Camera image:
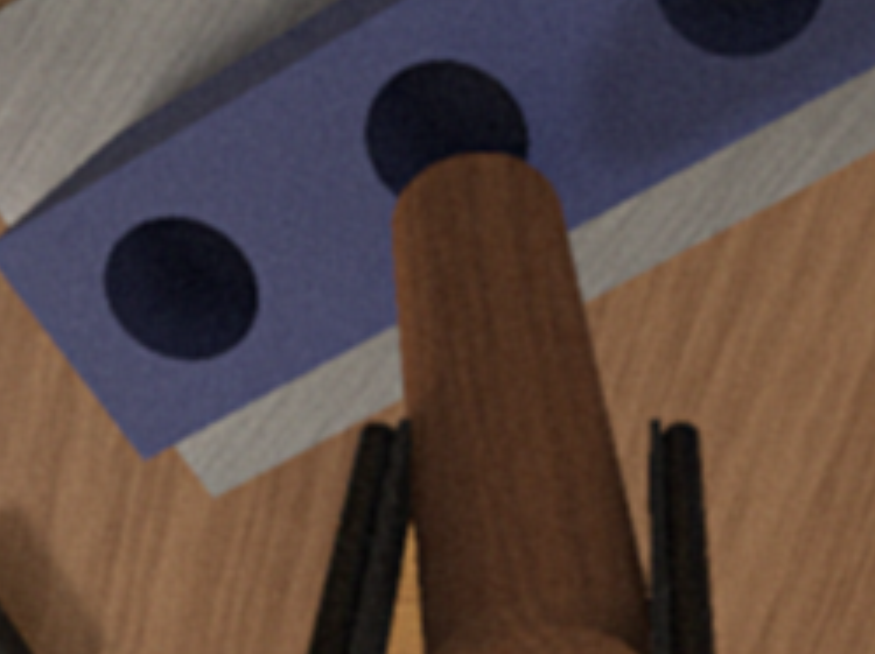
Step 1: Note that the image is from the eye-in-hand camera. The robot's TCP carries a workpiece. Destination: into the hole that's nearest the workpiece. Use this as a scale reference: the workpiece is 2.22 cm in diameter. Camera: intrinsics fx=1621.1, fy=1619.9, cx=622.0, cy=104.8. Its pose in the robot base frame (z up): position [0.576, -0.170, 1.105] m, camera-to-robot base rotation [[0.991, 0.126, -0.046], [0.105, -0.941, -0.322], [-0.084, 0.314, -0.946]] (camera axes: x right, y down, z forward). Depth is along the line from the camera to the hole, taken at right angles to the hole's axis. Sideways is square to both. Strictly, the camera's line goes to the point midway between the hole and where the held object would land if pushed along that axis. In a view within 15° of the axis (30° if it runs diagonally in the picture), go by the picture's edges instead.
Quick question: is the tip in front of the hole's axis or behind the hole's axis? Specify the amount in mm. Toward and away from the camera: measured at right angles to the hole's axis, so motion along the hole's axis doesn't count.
Behind, 2.6 mm
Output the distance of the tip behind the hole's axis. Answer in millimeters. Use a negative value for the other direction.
2.6
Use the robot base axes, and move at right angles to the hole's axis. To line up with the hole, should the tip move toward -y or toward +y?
+y
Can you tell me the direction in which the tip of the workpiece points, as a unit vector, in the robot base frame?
[-0.27, 0.22, -0.94]
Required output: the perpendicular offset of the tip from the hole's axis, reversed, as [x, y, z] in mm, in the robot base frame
[-6.6, 5.2, 0.0]
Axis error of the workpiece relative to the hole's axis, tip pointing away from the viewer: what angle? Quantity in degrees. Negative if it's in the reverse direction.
-7
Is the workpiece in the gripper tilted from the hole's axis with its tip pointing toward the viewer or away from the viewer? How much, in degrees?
Toward, 7 deg
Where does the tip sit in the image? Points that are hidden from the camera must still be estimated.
[476, 215]
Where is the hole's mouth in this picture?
[446, 139]
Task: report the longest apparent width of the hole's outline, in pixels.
168 px
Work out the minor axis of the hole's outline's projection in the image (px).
154 px
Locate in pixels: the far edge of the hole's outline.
[413, 207]
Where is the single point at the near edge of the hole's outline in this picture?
[481, 68]
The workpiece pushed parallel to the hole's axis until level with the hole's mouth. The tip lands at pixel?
[491, 181]
